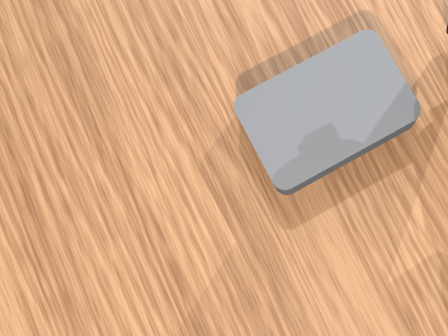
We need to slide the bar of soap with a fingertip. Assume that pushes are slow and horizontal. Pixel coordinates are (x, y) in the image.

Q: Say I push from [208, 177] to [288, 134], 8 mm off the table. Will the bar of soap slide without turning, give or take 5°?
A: Yes.
